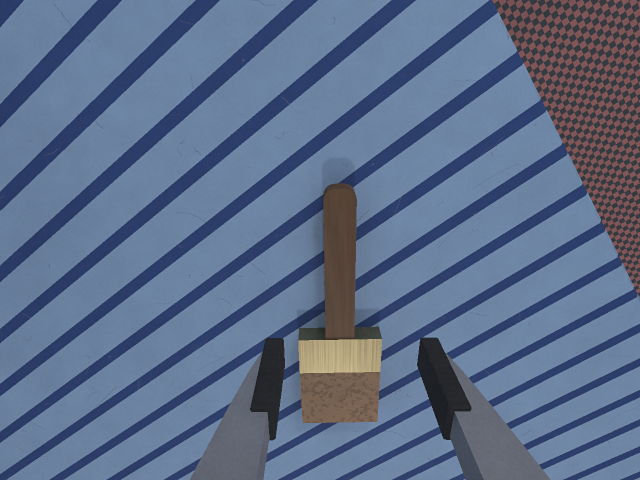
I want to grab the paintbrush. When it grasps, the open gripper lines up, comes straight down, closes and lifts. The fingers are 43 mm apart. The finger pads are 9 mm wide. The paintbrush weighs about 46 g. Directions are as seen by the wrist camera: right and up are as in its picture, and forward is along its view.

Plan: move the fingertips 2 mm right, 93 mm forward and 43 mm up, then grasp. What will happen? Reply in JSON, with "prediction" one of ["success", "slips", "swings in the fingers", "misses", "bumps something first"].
{"prediction": "success"}
